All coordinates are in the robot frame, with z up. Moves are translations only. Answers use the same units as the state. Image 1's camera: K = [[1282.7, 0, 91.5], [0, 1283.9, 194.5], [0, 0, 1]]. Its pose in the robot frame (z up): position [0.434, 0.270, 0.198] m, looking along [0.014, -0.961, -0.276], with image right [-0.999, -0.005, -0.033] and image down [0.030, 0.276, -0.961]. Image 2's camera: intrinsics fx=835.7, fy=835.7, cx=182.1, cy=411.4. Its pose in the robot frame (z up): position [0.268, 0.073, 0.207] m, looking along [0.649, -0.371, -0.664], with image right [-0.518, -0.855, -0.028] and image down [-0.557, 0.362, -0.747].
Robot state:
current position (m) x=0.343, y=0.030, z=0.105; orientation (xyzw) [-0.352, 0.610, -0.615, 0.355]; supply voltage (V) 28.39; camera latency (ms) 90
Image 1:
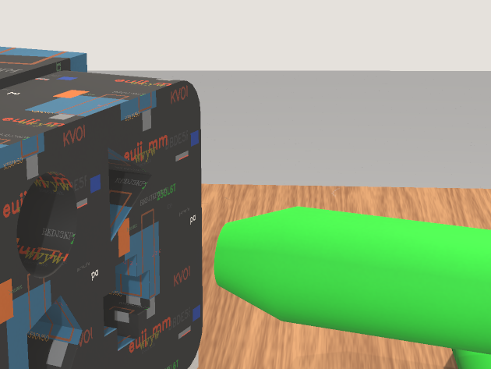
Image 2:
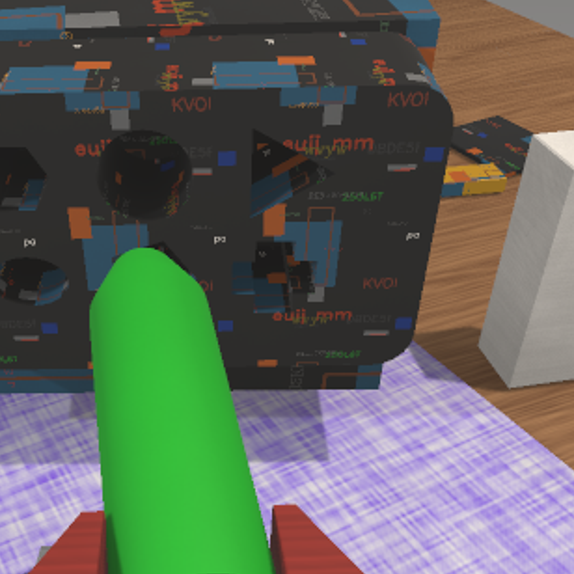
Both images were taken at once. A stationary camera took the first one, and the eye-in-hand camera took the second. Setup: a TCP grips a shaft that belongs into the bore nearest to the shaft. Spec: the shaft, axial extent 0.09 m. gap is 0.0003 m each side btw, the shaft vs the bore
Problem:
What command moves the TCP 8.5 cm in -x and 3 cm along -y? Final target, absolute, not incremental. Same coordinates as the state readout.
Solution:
x=0.258, y=0.000, z=0.105
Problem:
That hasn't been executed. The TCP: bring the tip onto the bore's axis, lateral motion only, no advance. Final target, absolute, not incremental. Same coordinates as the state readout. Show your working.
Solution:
Now at x=0.343, y=0.030, z=0.105
Move by x=0.001, y=0.001, z=0.001
x: 0.343 + 0.001 = 0.344
y: 0.030 + 0.001 = 0.031
z: 0.105 + 0.001 = 0.106
=> x=0.344, y=0.031, z=0.106
